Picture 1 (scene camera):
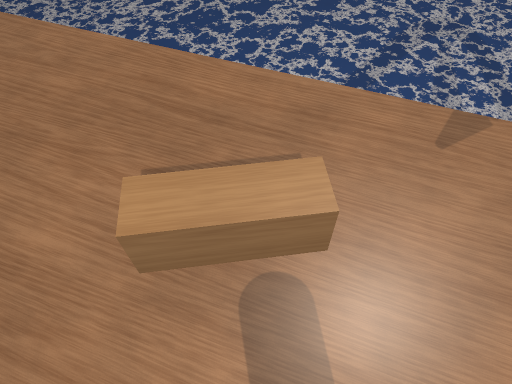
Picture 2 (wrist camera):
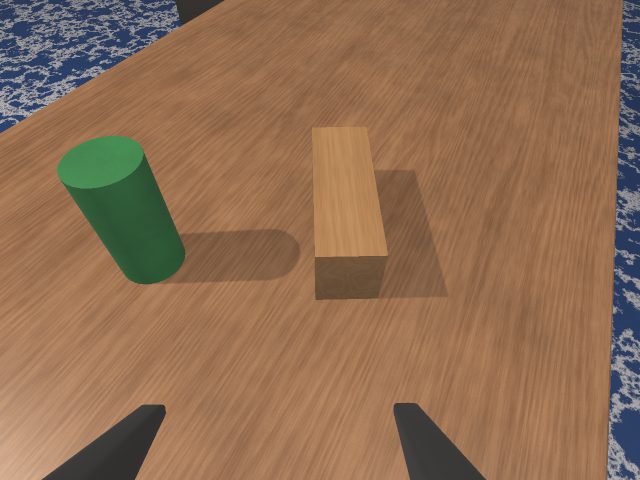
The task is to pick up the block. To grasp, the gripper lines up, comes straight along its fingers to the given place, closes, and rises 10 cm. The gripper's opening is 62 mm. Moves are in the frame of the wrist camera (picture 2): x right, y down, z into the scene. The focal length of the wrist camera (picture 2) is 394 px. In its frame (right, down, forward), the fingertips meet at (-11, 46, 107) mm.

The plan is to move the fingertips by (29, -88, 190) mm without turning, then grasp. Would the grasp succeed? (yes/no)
yes
